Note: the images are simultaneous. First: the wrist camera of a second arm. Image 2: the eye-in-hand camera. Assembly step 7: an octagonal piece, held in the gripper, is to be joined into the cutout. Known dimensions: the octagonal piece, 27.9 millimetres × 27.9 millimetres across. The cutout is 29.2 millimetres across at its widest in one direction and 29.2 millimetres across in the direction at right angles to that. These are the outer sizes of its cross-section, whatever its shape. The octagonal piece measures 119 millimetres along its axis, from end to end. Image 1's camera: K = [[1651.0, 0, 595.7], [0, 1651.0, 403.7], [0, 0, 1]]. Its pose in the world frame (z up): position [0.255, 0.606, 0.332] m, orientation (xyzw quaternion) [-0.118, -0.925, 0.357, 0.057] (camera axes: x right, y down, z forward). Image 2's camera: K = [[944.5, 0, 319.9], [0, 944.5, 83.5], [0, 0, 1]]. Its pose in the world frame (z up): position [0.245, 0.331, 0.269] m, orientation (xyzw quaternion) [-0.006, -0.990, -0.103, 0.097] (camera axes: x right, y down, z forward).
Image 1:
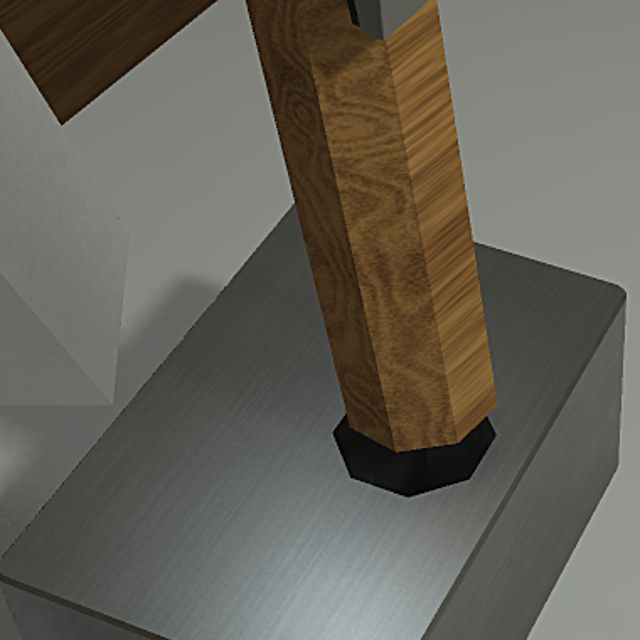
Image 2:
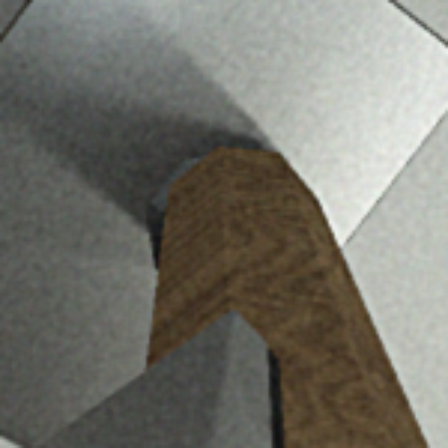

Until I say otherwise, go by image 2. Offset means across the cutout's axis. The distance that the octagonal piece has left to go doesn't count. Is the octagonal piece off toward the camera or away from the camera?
toward the camera

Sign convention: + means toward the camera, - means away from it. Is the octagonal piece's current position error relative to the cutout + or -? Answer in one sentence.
The error is +.

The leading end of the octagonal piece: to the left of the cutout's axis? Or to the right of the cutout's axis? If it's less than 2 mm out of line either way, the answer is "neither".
Right

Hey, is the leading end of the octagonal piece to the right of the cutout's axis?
Yes

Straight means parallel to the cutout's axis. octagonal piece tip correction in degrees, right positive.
-3

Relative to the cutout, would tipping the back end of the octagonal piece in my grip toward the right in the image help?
Yes

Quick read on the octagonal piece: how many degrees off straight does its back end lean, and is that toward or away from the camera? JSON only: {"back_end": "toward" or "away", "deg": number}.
{"back_end": "toward", "deg": 4}

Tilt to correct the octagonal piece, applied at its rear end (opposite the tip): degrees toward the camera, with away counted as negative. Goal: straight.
-4°

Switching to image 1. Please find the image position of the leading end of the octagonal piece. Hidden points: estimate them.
[422, 398]

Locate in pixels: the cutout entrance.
[414, 433]

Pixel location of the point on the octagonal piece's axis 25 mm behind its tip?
[403, 302]

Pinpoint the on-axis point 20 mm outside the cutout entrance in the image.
[407, 361]

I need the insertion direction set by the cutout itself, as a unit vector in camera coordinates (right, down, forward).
[-0.02, 0.67, 0.74]

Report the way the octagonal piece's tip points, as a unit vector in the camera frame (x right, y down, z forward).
[0.06, 0.70, 0.72]

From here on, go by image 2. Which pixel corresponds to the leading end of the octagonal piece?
[240, 219]

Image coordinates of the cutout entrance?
[224, 226]

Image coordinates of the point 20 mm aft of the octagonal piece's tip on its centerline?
[245, 254]

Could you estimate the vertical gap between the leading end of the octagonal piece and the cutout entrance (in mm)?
5.8

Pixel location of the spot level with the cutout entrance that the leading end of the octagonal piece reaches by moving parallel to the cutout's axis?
[237, 209]

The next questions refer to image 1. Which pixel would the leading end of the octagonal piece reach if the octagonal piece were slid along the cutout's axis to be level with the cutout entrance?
[424, 419]
